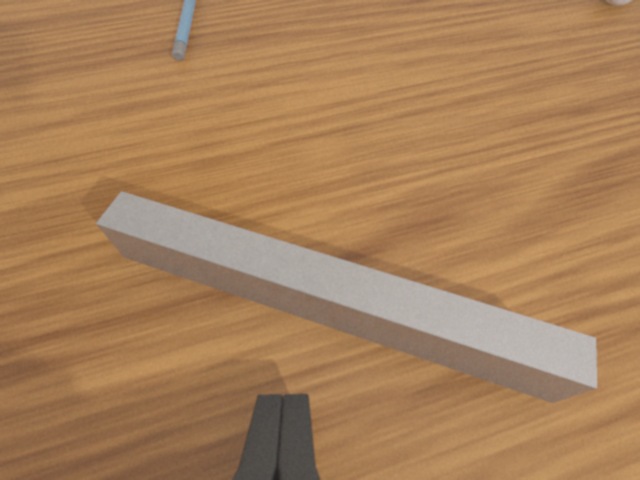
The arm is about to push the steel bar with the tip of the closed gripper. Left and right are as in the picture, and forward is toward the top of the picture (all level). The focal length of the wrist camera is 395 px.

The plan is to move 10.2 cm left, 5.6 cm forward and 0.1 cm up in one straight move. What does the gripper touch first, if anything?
Nothing
